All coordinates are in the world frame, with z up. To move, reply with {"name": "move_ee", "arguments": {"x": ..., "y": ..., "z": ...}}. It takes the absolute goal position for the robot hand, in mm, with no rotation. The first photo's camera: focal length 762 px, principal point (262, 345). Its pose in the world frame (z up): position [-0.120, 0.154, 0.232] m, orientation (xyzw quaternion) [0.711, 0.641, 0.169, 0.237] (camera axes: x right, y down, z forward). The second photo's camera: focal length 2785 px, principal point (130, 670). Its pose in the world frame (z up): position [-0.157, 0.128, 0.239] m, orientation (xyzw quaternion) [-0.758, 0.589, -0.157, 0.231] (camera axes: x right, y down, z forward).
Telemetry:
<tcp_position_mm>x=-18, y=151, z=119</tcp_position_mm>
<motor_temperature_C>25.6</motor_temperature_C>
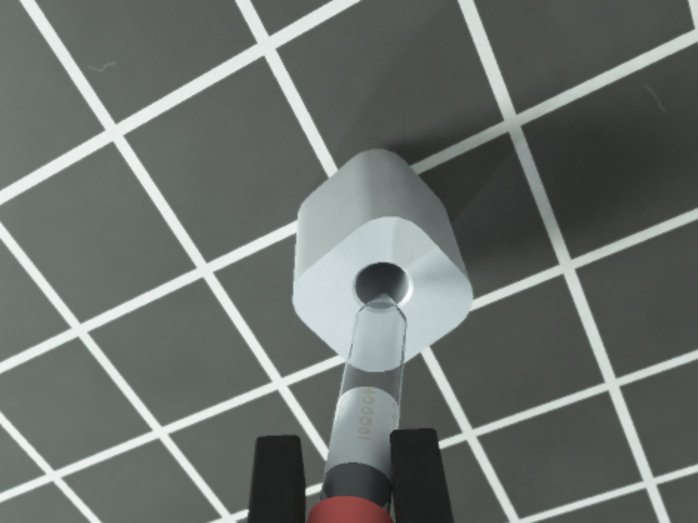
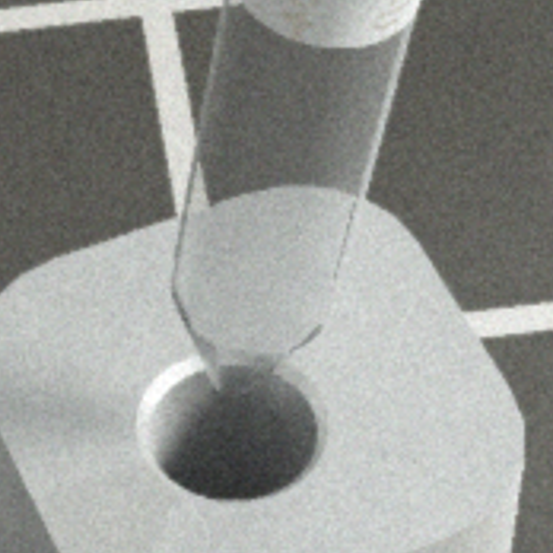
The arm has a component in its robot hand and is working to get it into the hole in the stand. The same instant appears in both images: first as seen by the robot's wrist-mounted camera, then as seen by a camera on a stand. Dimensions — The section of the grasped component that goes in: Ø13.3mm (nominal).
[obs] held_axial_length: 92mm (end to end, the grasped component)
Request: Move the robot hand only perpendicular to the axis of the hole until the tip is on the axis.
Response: {"name": "move_ee", "arguments": {"x": -18, "y": 151, "z": 119}}
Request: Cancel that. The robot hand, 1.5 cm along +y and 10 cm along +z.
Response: {"name": "move_ee", "arguments": {"x": -18, "y": 166, "z": 219}}
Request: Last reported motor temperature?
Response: 25.6 C
